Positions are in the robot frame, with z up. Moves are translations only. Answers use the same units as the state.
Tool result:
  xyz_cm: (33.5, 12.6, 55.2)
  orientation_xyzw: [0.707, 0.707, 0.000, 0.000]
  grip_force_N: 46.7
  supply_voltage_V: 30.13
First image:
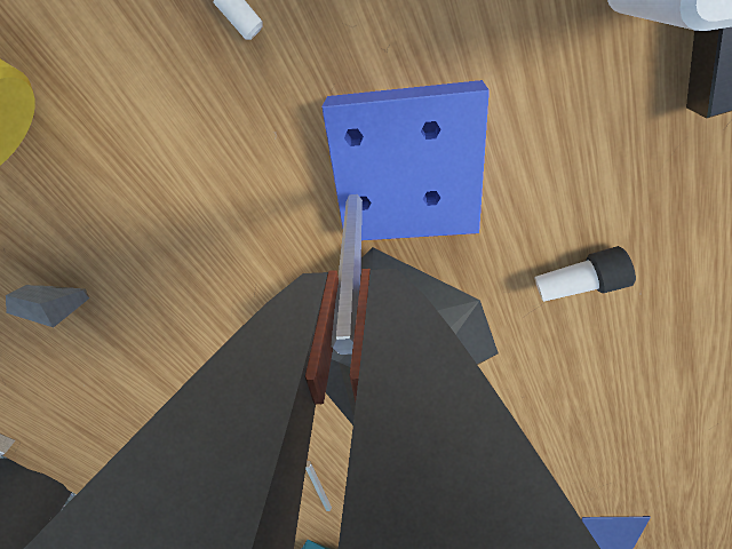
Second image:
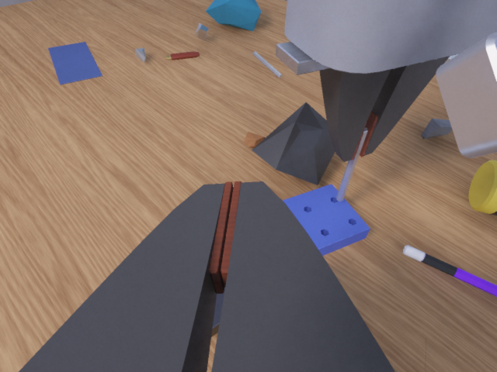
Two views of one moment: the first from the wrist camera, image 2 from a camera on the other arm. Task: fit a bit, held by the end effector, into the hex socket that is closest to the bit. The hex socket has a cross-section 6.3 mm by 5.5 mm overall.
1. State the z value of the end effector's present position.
55.2
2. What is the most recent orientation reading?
[0.707, 0.707, 0.000, 0.000]
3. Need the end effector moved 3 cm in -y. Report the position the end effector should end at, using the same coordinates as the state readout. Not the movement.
(33.5, 9.6, 55.2)
